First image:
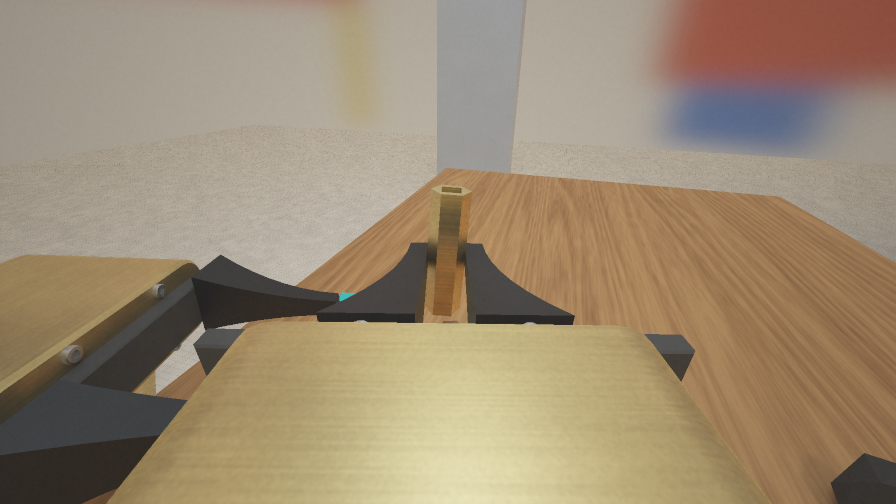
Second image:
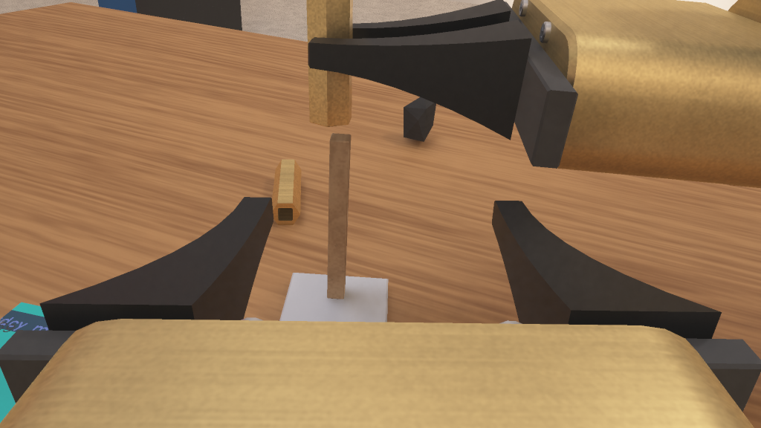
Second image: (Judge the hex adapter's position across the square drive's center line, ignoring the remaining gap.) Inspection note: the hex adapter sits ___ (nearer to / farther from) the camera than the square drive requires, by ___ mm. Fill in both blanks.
Nearer to, 3 mm
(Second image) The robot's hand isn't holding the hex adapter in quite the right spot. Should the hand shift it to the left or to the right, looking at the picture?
It should shift it to the right.
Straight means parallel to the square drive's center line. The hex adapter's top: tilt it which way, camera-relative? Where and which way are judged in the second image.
Toward the camera.
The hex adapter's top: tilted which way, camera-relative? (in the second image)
Away from the camera.
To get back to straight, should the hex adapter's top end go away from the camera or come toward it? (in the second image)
Toward
